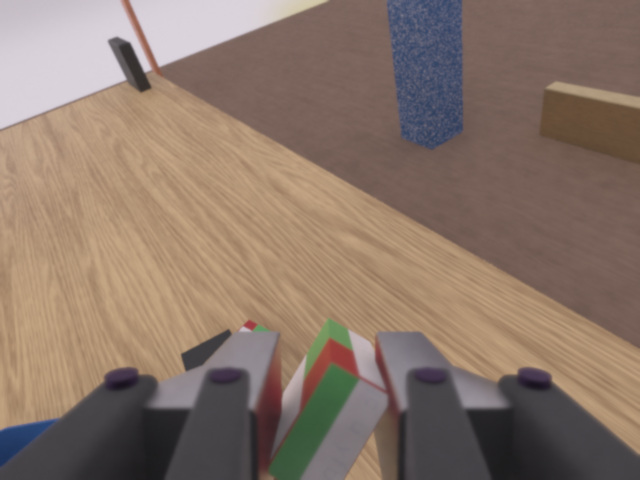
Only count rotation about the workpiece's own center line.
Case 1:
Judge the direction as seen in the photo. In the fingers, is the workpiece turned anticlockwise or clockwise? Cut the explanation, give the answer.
clockwise
